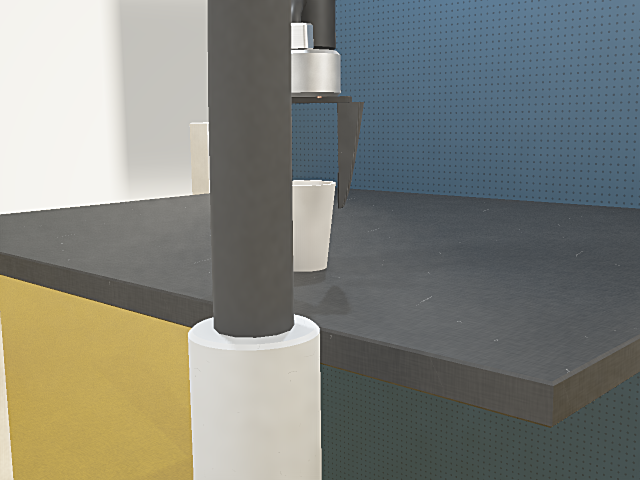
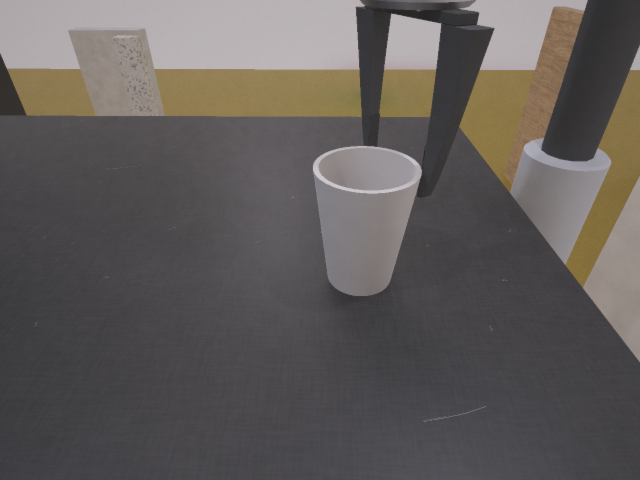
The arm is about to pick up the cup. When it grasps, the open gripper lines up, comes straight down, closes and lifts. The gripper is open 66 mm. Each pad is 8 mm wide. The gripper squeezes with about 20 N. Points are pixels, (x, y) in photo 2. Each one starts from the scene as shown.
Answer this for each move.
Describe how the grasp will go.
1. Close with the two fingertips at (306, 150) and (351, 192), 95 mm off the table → The fingers miss it, and close on air.
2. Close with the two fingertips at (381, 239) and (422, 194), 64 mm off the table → It slips out as the fingers close.
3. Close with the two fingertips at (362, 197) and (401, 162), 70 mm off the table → It's held firmly, and lifts cleanly.
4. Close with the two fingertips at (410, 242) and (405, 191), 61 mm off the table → It slips out as the fingers close.
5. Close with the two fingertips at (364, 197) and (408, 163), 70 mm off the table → It's held firmly, and lifts cleanly.
